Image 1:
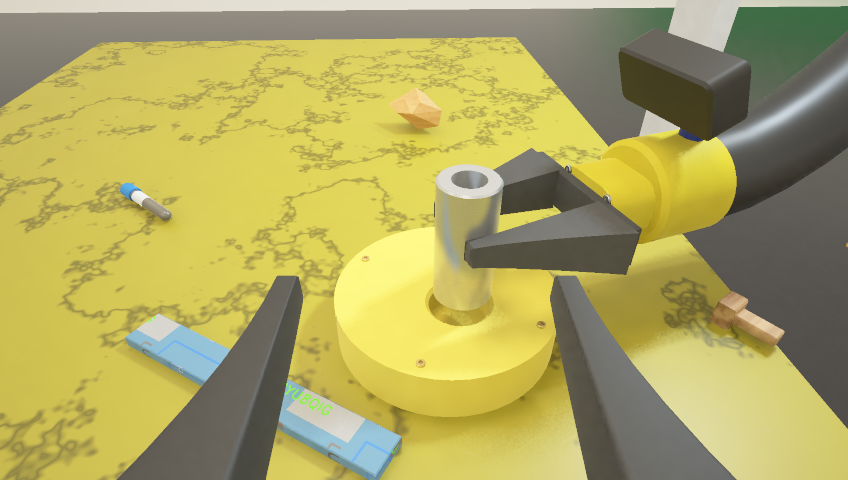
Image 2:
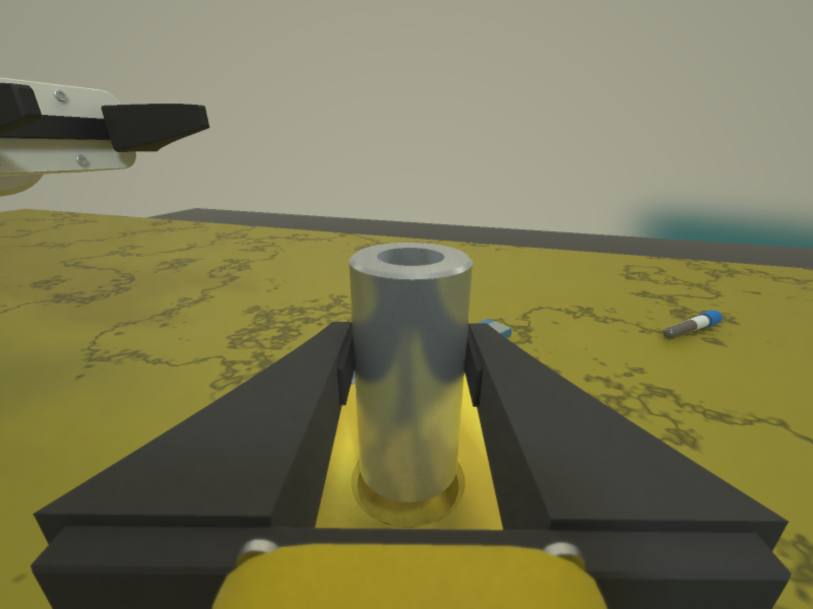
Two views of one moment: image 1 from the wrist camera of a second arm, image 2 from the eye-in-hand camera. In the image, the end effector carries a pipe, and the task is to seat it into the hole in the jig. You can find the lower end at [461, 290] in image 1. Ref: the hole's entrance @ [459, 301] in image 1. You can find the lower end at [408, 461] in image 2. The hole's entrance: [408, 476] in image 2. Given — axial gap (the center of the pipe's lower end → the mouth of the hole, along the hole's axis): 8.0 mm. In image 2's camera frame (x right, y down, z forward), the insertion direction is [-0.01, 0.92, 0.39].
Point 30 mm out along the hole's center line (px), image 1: [462, 259]
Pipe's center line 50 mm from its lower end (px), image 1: [467, 214]
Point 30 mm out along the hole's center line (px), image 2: [408, 404]
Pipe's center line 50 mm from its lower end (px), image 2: [410, 324]
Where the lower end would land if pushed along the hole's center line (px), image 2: [408, 479]
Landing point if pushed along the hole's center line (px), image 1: [461, 300]
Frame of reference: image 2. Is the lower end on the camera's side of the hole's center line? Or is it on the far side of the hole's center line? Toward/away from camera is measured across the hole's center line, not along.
Camera's side
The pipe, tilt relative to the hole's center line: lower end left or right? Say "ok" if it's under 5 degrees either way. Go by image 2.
ok
